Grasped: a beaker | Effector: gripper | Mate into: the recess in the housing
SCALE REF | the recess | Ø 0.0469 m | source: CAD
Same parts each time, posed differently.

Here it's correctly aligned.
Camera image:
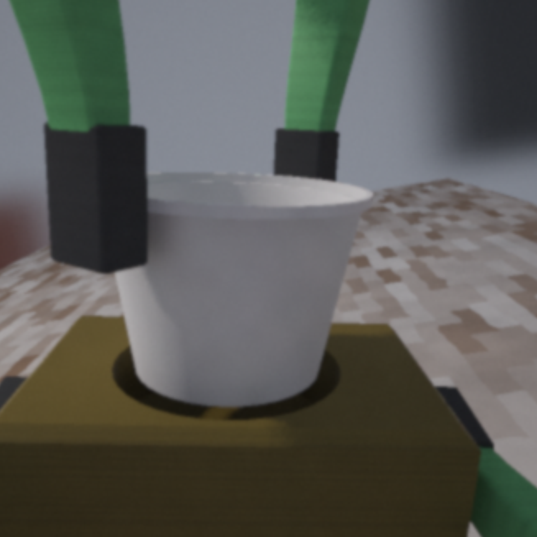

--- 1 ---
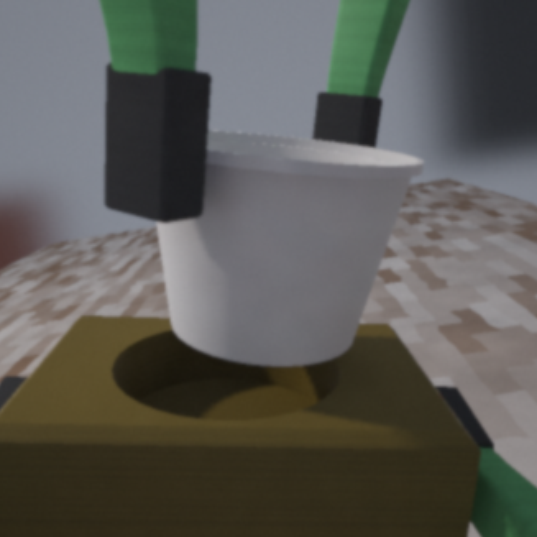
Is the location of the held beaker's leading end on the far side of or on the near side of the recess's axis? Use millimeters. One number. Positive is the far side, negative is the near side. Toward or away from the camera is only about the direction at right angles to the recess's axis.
1.5
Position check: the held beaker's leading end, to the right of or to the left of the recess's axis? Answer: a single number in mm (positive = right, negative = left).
6.9
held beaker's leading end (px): [262, 324]
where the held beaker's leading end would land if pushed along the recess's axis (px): [261, 361]
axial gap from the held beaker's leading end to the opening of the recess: 8.3 mm

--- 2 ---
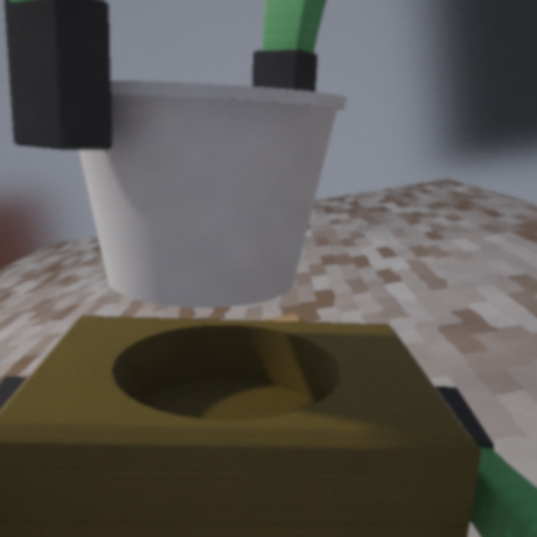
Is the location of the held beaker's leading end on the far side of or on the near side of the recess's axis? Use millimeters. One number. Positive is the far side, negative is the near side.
3.7
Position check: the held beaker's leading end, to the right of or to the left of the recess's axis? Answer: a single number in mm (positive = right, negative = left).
-5.7
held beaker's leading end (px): [202, 278]
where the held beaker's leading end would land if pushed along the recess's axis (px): [201, 356]
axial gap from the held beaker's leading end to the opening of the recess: 17.2 mm

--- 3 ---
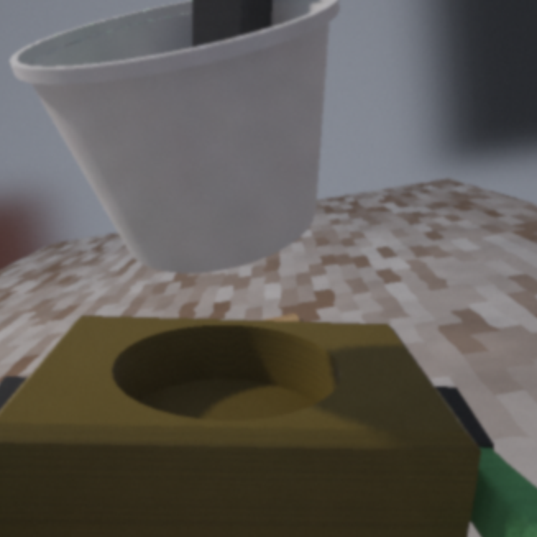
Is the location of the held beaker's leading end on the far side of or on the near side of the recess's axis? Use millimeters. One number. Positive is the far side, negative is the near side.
1.6
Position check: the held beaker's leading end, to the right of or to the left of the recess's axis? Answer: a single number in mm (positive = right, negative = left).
-2.1
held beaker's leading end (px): [221, 220]
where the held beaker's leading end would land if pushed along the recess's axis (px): [218, 360]
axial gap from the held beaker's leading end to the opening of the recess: 29.8 mm

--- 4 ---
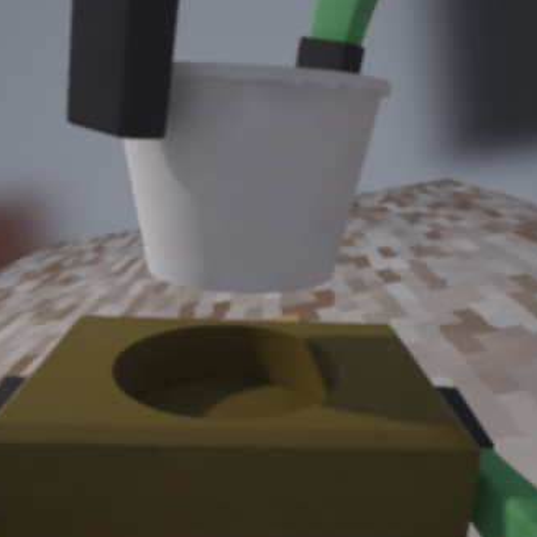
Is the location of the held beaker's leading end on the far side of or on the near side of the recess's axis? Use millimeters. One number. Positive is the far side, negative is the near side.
3.1
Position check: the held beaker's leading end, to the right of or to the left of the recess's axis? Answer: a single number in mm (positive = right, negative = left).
2.2
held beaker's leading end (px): [241, 267]
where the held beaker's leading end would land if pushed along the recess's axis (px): [238, 357]
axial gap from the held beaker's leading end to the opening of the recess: 20.0 mm

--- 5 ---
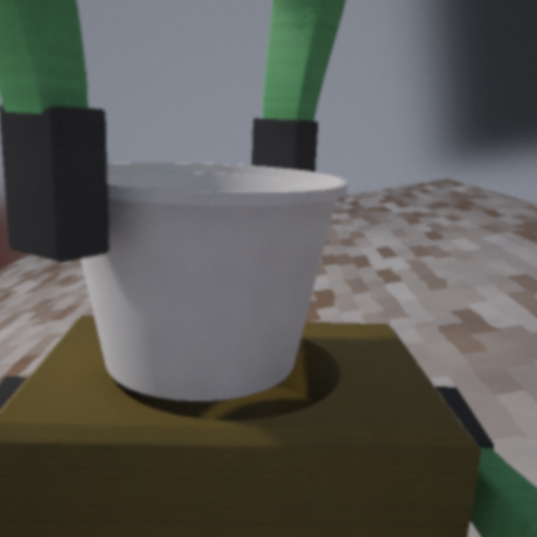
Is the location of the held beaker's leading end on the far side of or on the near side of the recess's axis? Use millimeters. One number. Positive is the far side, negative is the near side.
-1.9
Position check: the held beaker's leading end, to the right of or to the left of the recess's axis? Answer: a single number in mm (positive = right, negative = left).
-5.4
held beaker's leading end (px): [201, 357]
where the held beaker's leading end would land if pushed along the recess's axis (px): [201, 367]
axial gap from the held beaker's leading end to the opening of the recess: 2.3 mm

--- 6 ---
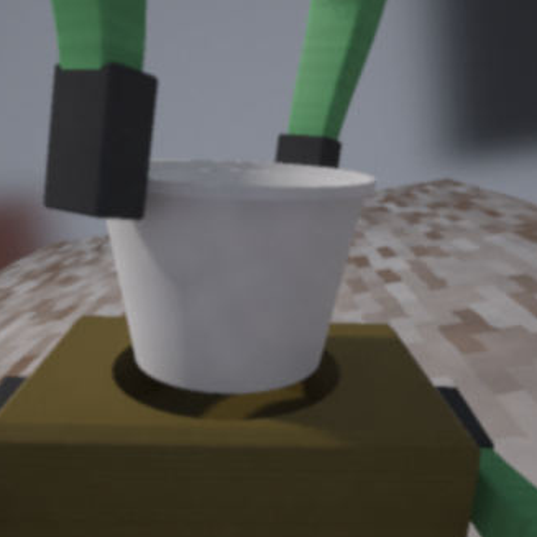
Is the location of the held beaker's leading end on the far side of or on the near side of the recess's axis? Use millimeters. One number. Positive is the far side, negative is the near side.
-0.8
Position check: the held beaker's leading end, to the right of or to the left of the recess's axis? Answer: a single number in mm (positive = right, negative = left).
0.1
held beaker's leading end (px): [228, 351]
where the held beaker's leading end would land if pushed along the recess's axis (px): [228, 365]
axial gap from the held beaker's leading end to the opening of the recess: 3.1 mm

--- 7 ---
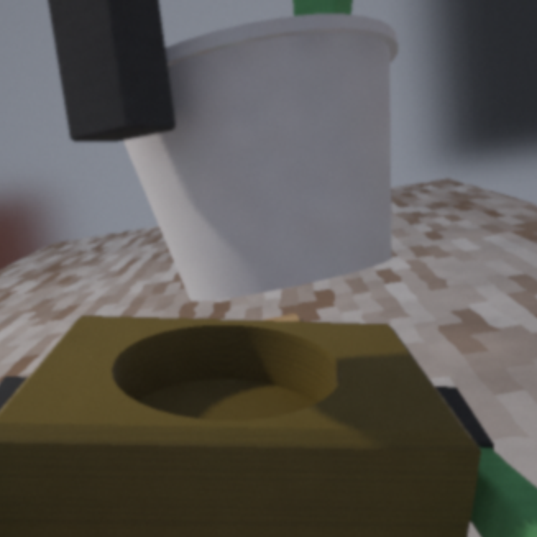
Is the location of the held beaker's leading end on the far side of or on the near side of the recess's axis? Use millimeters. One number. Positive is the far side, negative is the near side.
-8.5
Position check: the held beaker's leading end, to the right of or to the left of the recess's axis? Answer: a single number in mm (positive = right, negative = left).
11.5
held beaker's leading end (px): [290, 277]
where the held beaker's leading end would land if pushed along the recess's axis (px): [284, 383]
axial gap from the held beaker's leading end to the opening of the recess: 21.5 mm
